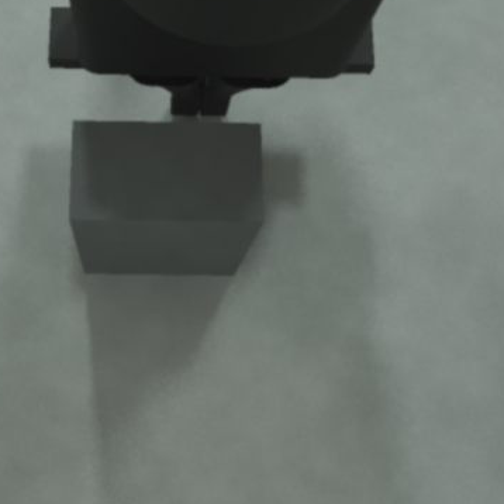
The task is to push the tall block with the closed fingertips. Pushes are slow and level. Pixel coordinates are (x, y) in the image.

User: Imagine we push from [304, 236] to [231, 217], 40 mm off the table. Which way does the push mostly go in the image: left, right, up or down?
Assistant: left

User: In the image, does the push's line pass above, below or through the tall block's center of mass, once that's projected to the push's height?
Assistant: Through it

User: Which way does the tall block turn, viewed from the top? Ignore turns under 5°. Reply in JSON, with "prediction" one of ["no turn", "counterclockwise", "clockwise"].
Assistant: {"prediction": "no turn"}
